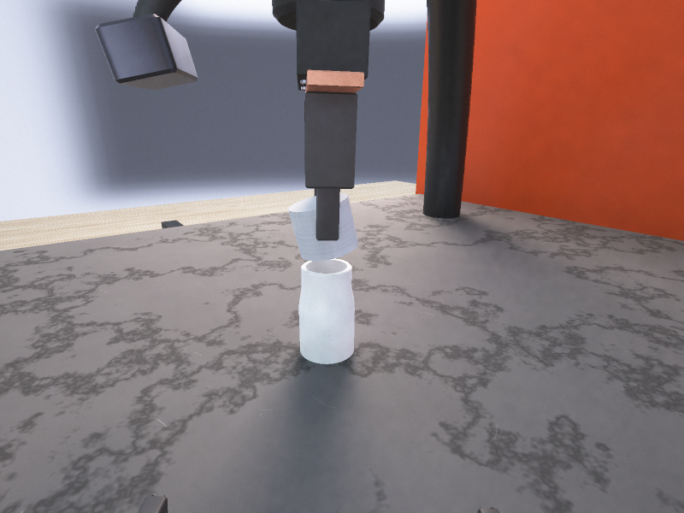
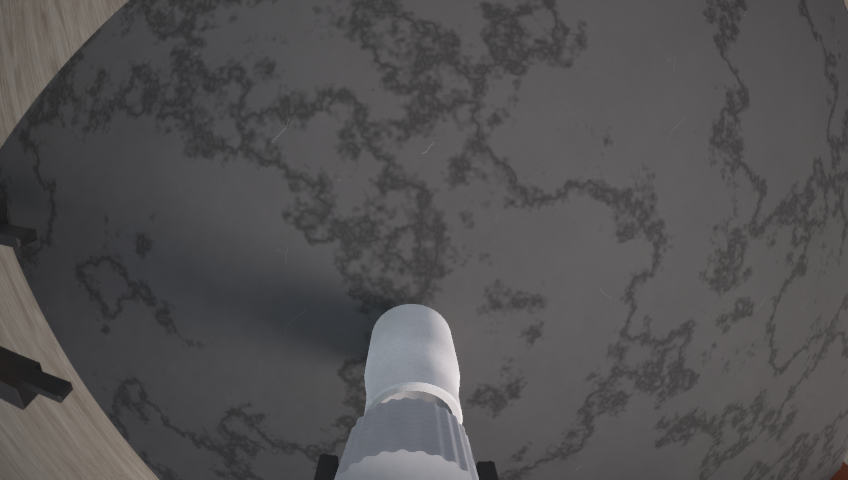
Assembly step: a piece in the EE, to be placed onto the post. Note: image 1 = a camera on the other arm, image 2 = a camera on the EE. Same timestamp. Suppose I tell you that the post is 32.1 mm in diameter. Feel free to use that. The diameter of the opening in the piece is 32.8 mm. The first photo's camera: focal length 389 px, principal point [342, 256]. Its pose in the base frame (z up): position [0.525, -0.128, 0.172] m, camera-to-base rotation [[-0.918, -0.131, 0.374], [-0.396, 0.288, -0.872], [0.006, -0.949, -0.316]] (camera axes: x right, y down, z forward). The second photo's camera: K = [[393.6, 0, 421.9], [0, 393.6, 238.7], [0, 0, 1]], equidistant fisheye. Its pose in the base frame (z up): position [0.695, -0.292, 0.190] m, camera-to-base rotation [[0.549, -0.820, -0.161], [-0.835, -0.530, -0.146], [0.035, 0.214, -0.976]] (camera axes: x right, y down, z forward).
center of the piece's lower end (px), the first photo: [329, 248]
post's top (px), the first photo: [326, 266]
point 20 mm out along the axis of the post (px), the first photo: [326, 235]
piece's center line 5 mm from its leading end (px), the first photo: [327, 241]
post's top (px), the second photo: [413, 423]
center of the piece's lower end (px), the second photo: [408, 451]
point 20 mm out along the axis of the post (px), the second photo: [414, 465]
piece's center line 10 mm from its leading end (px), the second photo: [407, 468]
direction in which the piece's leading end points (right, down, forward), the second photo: [-0.01, 0.01, 1.00]
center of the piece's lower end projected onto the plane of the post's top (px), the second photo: [408, 427]
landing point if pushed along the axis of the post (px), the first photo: [329, 266]
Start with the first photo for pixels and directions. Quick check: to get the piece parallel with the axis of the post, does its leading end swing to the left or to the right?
left
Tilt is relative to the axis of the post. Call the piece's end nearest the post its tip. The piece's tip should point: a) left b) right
a
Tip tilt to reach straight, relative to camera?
3° toward the camera.
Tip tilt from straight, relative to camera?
3° away from the camera.
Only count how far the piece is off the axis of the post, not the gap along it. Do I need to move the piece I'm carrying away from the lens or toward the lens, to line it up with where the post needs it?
I need to move it away from the lens.
